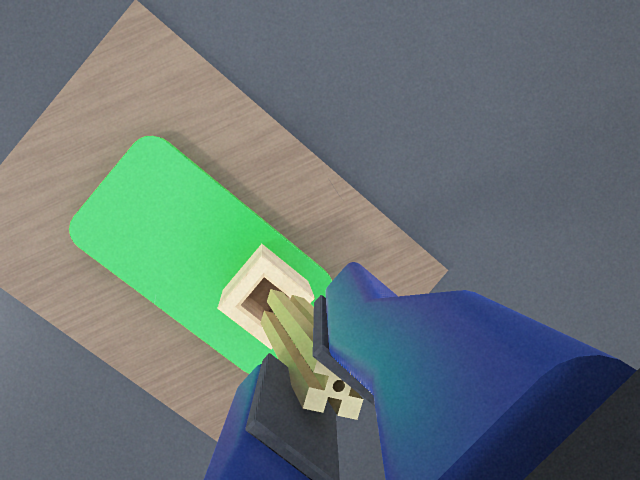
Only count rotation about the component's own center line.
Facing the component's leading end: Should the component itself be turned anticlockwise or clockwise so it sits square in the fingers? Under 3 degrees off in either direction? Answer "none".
anticlockwise

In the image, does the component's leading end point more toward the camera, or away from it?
away

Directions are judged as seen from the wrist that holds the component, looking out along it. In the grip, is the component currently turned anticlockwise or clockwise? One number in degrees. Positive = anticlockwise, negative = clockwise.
22
